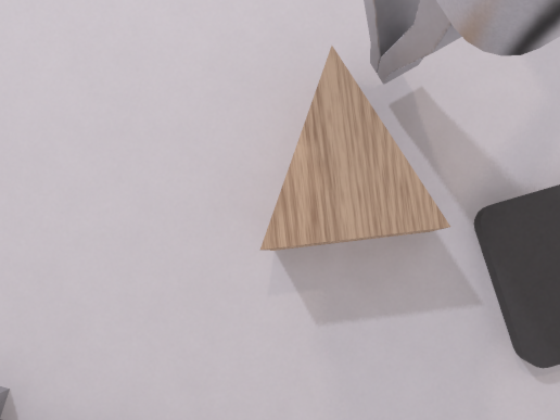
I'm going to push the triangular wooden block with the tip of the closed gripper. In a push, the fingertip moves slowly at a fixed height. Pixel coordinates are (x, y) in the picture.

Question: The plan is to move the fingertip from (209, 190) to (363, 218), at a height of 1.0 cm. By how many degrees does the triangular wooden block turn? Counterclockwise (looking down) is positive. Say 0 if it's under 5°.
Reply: 53

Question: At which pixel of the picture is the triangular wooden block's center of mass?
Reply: (346, 179)

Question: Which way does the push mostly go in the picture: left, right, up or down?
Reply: right
